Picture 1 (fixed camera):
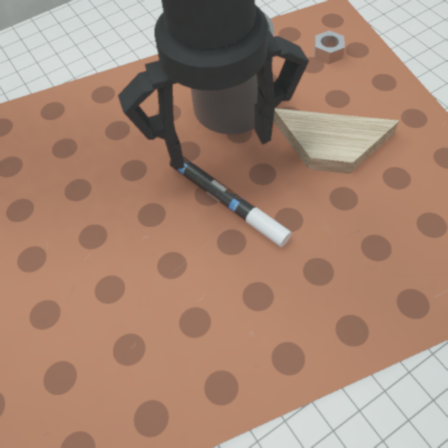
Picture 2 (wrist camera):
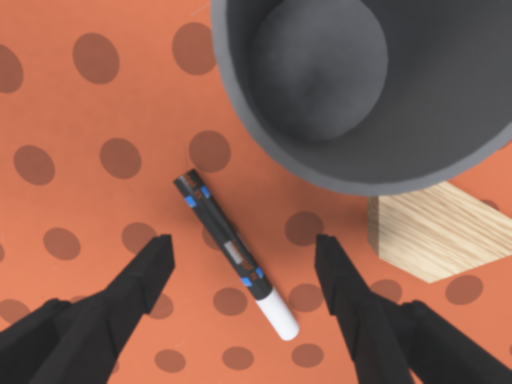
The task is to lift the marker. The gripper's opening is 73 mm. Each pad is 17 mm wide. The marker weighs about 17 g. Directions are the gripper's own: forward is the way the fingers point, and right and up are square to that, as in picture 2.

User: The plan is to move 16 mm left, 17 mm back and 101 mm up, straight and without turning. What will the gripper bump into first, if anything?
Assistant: The mug

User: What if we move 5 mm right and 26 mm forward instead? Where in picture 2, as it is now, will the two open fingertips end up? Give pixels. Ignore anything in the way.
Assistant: (195, 228) and (314, 228)

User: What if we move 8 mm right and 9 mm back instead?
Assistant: (184, 260) and (335, 261)

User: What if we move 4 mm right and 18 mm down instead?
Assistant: (185, 279) and (320, 280)

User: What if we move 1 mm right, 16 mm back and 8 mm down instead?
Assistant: (166, 283) and (322, 283)

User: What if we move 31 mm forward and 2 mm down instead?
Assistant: (190, 228) and (305, 228)

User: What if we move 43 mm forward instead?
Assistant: (194, 217) and (302, 217)
